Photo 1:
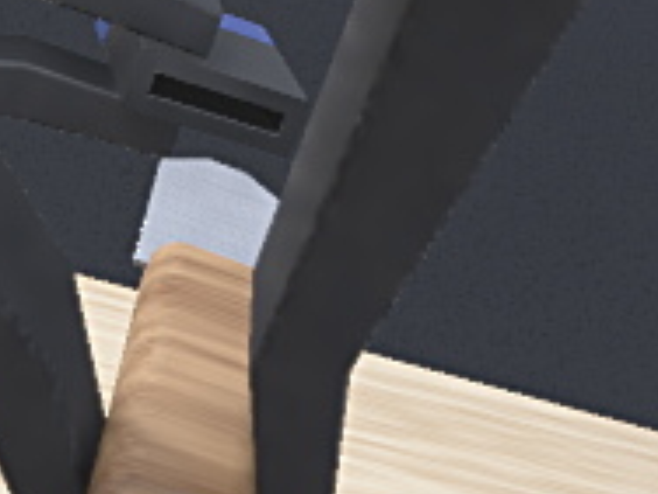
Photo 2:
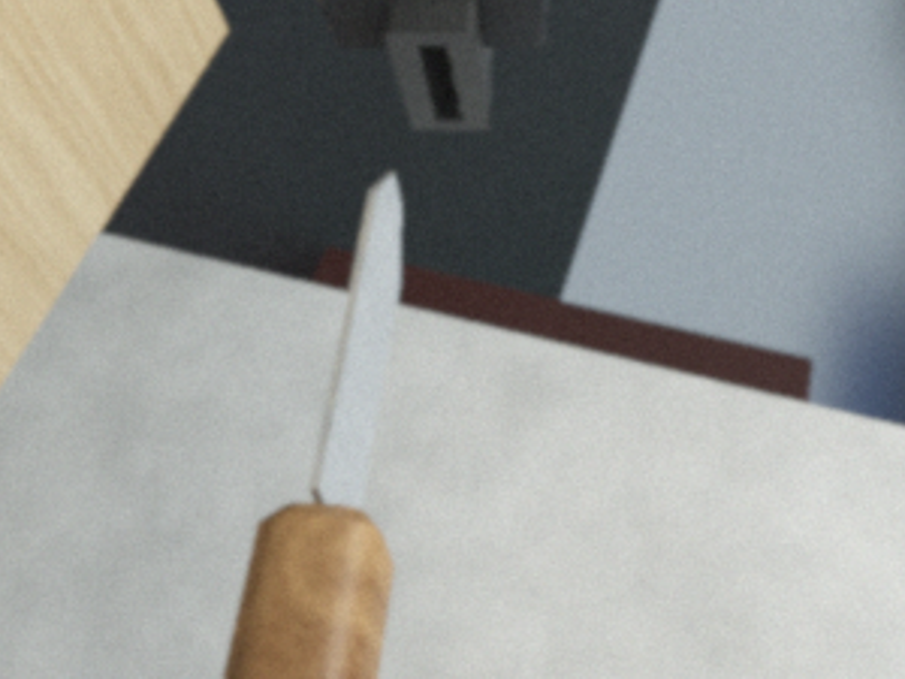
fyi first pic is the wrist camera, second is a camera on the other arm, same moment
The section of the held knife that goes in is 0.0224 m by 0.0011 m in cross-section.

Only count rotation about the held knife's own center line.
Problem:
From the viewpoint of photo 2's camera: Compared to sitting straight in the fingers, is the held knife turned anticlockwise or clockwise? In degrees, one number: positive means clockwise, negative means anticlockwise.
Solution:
22
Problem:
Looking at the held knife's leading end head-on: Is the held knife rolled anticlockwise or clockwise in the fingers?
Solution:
Anticlockwise
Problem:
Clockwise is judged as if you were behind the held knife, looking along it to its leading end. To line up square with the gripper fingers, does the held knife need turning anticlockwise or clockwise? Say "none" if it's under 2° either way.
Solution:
Anticlockwise
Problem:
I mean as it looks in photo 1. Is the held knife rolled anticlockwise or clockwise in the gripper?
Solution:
Clockwise
